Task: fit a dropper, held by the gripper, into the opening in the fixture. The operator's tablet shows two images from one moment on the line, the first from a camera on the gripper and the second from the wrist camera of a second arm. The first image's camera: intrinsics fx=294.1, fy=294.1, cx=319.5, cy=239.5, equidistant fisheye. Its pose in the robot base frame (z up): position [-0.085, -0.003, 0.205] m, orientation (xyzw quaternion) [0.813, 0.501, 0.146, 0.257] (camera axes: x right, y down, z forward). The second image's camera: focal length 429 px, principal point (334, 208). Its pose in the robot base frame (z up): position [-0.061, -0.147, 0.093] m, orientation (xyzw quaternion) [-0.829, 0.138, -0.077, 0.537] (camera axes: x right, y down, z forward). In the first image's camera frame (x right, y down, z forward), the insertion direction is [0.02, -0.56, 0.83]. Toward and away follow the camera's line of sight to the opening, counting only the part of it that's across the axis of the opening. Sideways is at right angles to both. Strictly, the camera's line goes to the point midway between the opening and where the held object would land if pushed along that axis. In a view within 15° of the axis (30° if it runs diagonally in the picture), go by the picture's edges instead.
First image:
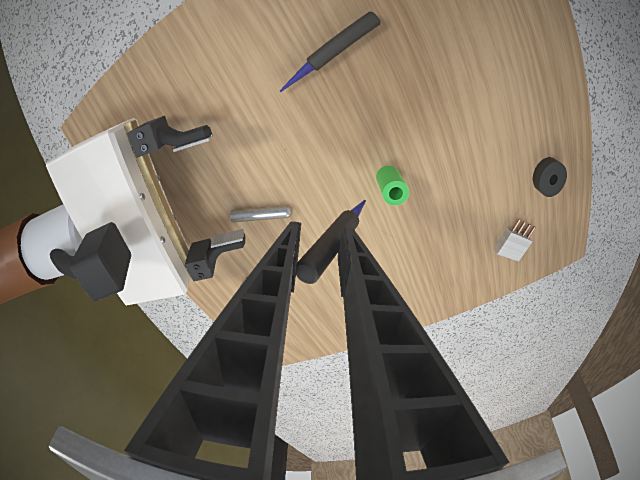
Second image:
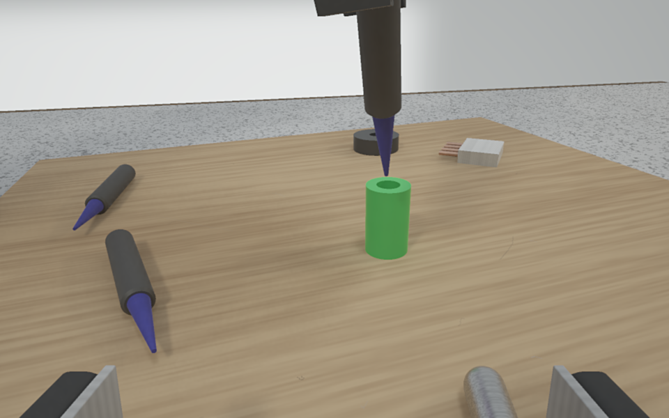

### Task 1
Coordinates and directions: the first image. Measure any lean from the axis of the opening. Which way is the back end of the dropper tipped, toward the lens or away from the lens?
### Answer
Toward the lens

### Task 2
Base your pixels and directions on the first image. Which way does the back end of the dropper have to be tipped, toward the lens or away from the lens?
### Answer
Away from the lens

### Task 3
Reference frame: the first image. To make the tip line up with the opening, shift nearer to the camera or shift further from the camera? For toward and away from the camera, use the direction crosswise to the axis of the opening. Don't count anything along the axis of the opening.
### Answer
Further

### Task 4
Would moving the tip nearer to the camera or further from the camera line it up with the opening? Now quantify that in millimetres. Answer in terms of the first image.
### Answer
9.1 mm further

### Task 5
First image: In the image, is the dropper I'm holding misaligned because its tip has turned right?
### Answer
Yes
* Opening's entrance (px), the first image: (395, 193)
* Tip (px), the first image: (364, 200)
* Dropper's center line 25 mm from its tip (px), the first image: (351, 217)
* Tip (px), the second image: (386, 175)
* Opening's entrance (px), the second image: (388, 184)
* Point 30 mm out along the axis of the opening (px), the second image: (390, 110)
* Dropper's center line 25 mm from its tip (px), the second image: (383, 115)
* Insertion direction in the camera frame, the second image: [0.02, 0.91, 0.41]
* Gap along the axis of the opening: 12.2 mm
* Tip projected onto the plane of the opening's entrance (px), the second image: (385, 207)
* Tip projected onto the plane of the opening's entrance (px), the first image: (362, 192)
